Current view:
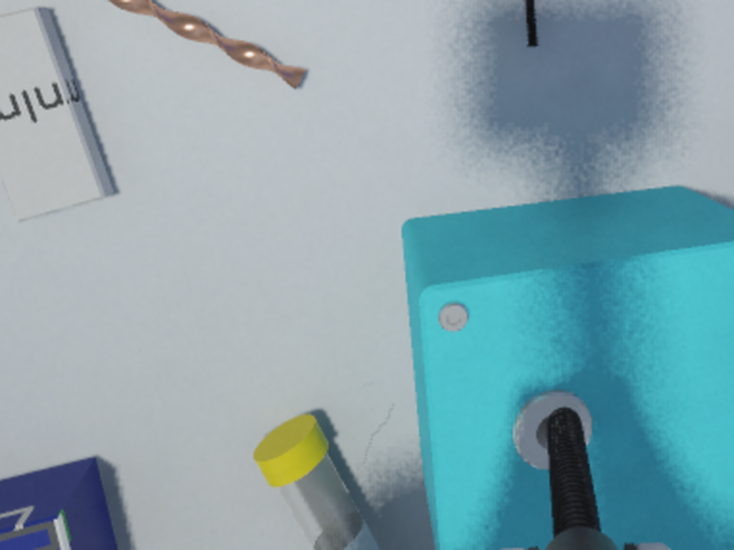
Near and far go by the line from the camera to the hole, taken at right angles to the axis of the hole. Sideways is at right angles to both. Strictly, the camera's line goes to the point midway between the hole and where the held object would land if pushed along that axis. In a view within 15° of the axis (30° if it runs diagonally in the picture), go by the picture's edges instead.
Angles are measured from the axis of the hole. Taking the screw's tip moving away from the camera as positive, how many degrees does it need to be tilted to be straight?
-12°
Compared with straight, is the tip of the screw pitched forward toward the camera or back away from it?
The tip is pitched back away from the camera.
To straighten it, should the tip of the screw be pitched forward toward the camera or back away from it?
The tip should be pitched forward toward the camera.
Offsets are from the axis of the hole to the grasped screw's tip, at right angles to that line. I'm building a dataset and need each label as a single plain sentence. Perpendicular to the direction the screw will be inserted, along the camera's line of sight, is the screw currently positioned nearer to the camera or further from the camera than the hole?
It is positioned nearer to the camera.
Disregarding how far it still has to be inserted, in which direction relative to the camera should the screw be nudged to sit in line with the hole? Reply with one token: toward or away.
away
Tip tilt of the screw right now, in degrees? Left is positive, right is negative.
-9°
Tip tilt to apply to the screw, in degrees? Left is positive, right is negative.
+9°
